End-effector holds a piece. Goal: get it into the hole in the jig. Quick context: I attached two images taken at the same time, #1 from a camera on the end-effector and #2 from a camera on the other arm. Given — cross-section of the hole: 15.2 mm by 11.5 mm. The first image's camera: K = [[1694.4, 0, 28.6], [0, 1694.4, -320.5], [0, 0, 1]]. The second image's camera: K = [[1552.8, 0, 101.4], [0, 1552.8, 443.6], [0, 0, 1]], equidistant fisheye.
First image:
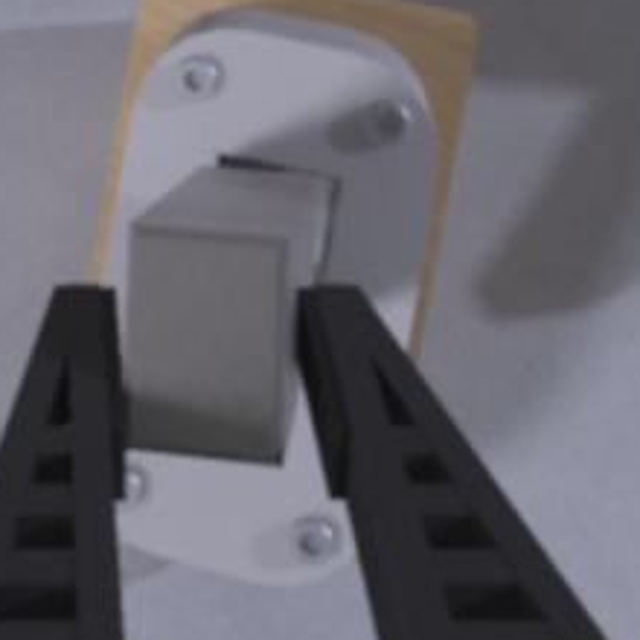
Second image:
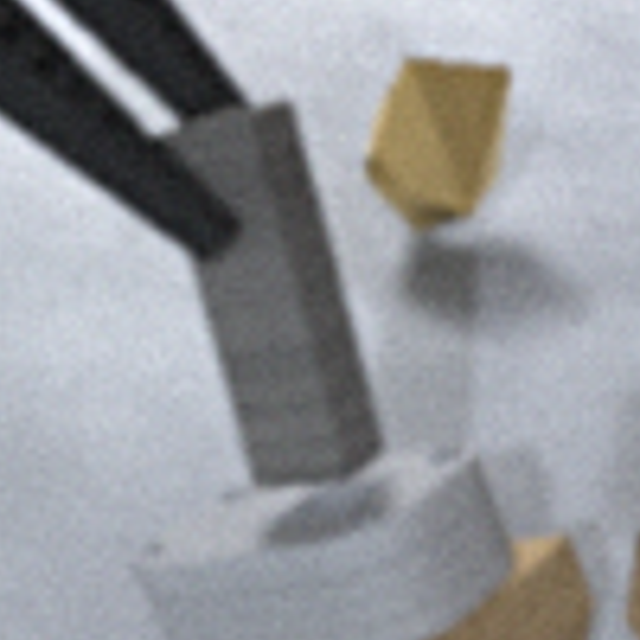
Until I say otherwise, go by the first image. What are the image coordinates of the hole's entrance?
(263, 246)
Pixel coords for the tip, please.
(256, 249)
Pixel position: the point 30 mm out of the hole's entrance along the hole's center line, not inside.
(243, 352)
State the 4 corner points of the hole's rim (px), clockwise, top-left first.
(218, 153), (337, 182), (308, 340), (189, 310)
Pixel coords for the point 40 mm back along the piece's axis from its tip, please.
(215, 323)
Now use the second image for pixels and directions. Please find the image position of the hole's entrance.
(326, 501)
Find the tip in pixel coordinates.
(321, 473)
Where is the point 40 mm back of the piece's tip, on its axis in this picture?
(239, 176)
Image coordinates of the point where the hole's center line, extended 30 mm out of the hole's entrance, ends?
(237, 290)
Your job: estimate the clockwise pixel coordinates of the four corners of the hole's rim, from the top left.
(259, 527), (311, 490), (394, 475), (342, 513)
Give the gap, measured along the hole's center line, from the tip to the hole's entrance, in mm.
4 mm
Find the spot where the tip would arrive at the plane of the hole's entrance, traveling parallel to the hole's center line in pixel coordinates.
(332, 499)
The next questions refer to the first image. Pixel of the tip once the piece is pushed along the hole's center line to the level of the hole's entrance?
(258, 238)
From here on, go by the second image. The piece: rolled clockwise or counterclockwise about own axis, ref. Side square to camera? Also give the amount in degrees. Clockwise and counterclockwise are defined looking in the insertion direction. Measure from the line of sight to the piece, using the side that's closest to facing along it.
Clockwise, 34 deg
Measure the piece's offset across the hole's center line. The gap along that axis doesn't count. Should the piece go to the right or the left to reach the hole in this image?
The left
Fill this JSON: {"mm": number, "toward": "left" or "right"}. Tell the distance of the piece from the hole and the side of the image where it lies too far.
{"mm": 1, "toward": "right"}
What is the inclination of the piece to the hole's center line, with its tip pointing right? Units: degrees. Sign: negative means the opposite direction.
-7
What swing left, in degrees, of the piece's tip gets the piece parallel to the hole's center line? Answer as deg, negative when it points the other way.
-7
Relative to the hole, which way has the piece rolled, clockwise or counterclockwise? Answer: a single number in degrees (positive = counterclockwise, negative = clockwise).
9
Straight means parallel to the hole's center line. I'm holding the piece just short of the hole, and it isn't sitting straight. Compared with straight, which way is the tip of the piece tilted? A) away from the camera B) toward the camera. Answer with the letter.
A
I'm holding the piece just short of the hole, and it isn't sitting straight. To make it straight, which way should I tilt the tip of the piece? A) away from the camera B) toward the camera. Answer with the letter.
B
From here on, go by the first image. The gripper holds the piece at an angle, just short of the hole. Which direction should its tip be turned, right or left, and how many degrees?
Left, 3 degrees
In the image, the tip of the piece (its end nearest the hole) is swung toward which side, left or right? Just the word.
right
